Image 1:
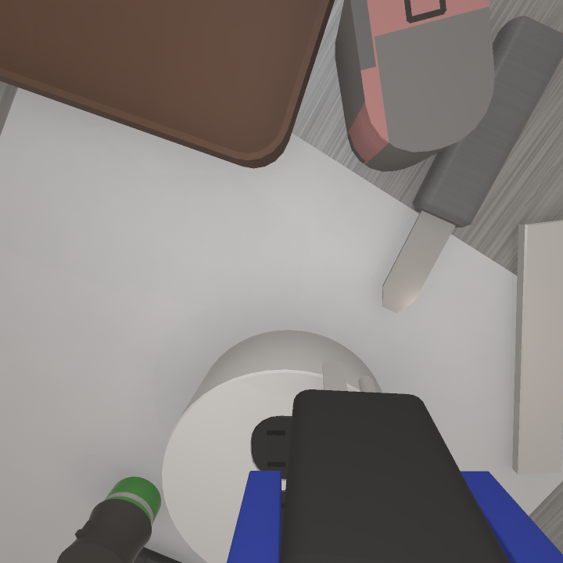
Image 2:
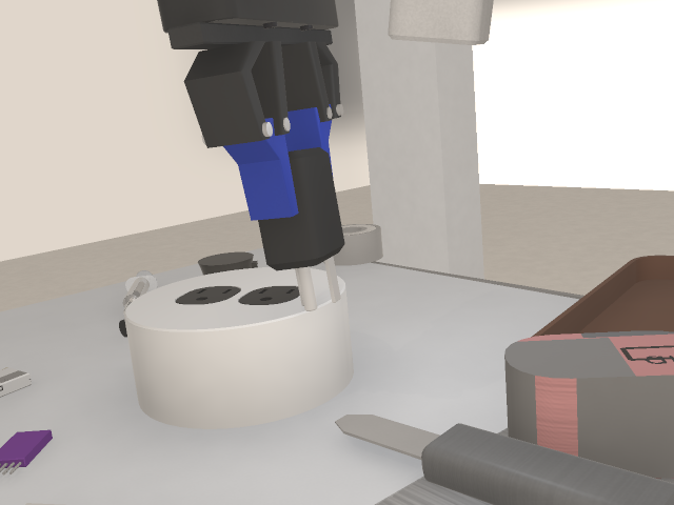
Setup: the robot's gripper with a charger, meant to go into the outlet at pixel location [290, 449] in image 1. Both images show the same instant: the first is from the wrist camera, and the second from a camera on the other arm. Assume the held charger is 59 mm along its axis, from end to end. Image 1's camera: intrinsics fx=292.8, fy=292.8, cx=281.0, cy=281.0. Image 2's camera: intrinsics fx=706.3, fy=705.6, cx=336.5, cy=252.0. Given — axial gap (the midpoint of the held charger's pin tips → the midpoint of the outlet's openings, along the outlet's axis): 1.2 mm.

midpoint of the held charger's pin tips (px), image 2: (316, 306)
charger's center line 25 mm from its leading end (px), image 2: (304, 242)

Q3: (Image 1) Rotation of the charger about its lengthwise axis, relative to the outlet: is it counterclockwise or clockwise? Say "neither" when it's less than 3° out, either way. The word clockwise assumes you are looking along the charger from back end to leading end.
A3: neither

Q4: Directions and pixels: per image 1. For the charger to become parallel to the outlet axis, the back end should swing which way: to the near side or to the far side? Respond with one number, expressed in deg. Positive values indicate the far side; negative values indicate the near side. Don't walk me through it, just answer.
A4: -6

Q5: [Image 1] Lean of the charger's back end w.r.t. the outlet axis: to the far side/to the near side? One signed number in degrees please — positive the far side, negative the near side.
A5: 6
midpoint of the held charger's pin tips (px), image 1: (347, 380)
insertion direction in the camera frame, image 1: [0.05, -0.18, 0.98]
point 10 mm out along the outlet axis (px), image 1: (290, 472)
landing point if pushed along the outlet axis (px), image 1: (346, 378)
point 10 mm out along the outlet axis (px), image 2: (269, 272)
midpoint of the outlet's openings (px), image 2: (271, 294)

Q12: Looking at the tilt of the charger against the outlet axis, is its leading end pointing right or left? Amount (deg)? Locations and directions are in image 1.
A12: 3° right

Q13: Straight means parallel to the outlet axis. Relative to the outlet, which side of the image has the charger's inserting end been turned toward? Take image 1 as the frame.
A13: Right
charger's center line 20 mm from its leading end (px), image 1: (355, 426)

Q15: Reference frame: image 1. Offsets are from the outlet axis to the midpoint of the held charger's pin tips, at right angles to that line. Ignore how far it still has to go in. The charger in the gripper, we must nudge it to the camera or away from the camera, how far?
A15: Away from the camera, 25.2 mm.

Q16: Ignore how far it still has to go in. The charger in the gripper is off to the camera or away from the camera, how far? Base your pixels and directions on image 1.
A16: To the camera, 25.2 mm.
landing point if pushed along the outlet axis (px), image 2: (317, 309)
